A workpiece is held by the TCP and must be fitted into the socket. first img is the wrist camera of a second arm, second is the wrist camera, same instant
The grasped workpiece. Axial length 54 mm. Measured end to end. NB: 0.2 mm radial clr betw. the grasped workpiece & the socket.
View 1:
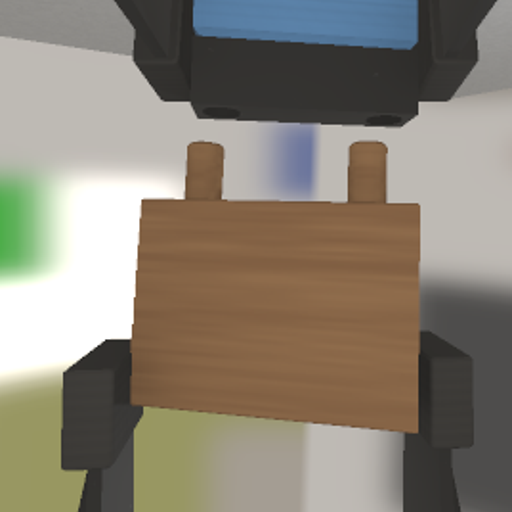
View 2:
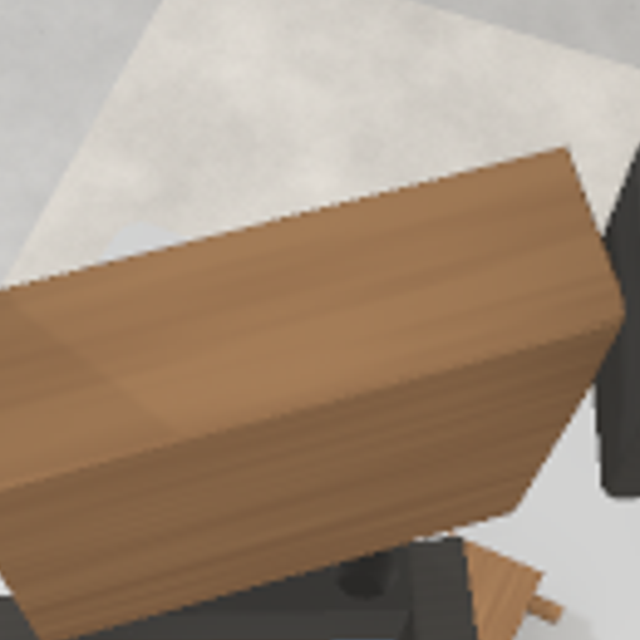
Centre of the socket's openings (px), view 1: (304, 116)
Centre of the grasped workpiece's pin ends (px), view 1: (284, 144)
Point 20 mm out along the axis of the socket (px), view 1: (302, 208)
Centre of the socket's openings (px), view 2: (228, 571)
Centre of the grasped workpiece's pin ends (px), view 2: (260, 554)
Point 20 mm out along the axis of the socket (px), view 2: (223, 507)
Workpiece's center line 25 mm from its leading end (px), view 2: (265, 469)
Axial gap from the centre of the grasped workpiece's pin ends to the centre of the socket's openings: 6.4 mm
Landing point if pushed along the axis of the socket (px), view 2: (260, 572)
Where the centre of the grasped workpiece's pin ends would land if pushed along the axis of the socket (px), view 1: (285, 115)
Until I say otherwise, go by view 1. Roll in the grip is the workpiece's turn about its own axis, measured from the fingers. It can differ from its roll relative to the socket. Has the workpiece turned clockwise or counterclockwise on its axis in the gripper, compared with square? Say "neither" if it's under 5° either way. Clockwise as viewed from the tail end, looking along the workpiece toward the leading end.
Counterclockwise
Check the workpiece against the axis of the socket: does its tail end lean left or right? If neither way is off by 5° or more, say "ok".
ok
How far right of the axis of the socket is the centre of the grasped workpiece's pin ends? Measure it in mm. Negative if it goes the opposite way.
-4.1
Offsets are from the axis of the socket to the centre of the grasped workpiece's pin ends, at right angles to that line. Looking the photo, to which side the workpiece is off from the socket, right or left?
Left
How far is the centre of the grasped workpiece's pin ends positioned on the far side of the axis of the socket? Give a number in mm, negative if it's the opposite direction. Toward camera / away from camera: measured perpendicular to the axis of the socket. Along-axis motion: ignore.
-0.6
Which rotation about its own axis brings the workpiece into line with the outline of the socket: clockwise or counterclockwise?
Clockwise
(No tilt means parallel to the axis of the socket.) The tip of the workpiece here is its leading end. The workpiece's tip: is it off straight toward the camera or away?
Away, by 2°.
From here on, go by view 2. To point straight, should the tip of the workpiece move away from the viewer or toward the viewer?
toward
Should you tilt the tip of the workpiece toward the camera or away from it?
toward
